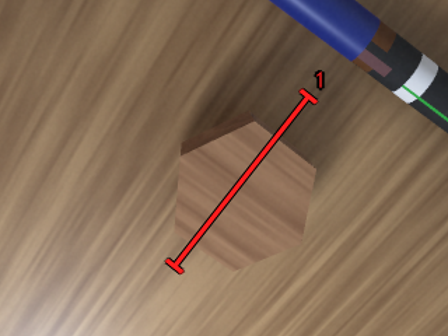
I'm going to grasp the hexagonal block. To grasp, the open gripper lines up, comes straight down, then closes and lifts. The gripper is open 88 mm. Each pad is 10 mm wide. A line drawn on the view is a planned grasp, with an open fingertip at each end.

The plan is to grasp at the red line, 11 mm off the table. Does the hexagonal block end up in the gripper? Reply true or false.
true
